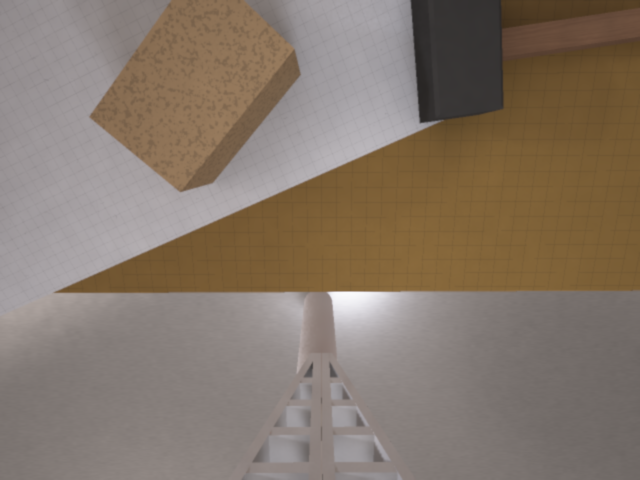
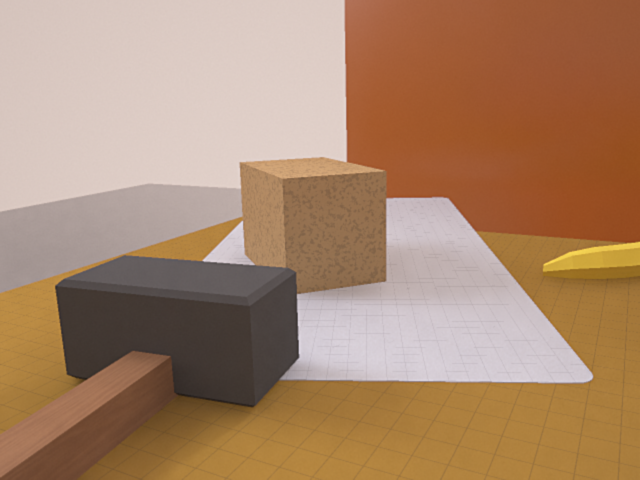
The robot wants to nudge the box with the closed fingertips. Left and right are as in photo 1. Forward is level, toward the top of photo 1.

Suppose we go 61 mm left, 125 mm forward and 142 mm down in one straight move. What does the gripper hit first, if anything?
Nothing
